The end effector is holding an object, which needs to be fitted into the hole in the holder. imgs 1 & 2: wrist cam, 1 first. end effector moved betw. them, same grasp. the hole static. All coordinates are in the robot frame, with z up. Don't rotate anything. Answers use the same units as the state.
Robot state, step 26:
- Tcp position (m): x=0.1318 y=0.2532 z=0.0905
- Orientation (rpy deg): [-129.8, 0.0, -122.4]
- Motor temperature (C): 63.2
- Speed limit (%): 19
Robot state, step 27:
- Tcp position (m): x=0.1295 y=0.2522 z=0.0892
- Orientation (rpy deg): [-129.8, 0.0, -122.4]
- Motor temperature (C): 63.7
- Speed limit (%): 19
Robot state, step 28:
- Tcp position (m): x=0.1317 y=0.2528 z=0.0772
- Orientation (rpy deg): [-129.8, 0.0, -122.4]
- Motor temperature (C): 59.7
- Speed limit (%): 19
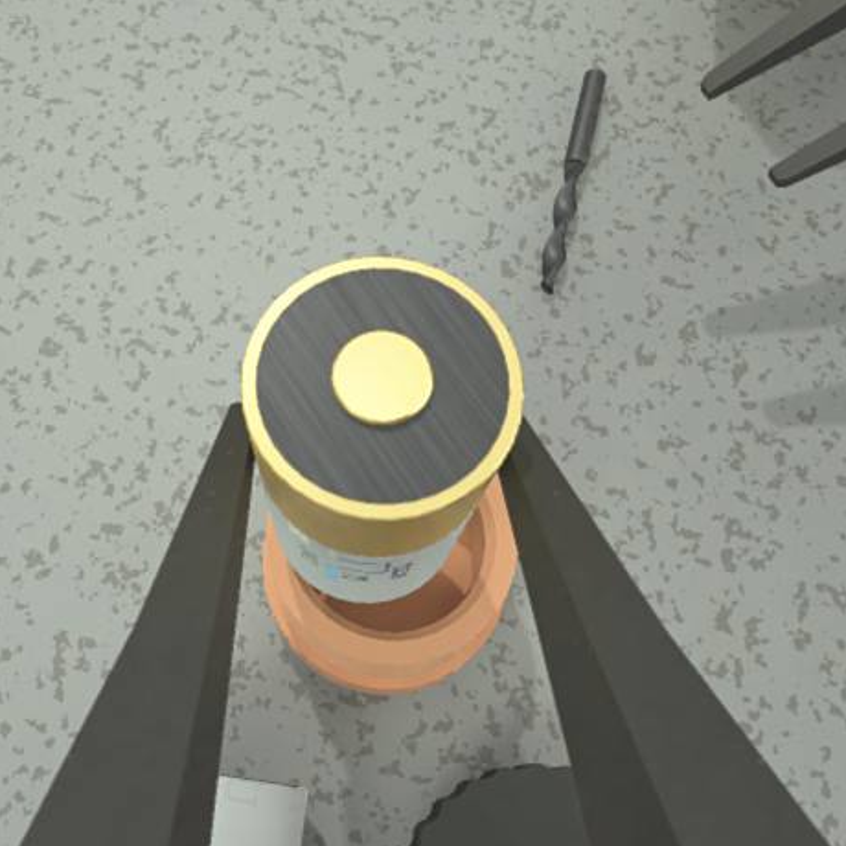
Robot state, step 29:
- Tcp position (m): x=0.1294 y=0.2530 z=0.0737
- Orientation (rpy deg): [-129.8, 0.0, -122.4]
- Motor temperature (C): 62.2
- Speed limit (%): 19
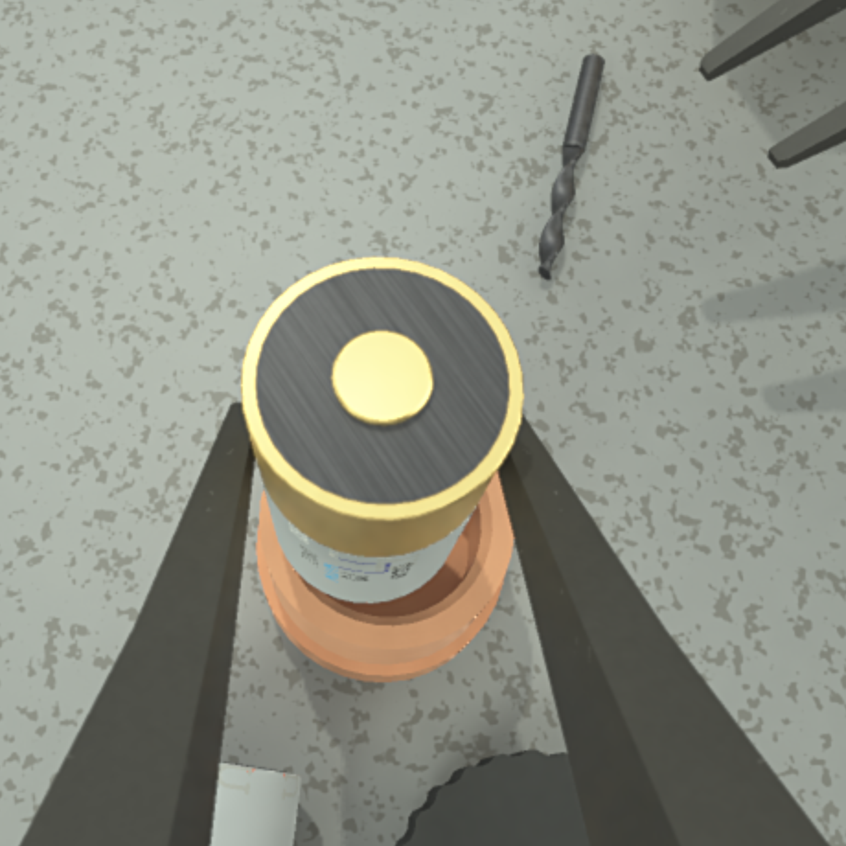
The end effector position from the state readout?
x=0.1294 y=0.2530 z=0.0737
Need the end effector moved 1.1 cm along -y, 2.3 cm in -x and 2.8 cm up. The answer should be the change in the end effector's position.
x=-0.0230 y=-0.0110 z=0.0280
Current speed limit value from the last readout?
19%
